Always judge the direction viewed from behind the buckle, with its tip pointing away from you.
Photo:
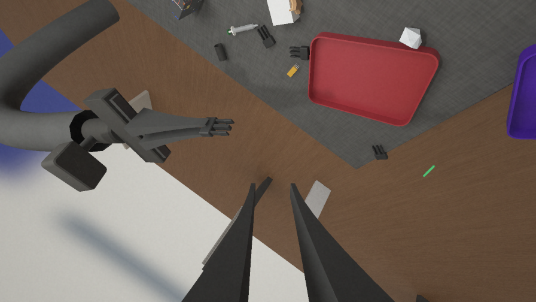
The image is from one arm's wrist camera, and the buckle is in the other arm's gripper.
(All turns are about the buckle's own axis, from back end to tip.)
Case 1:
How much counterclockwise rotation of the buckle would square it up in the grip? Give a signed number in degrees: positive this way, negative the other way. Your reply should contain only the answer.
12
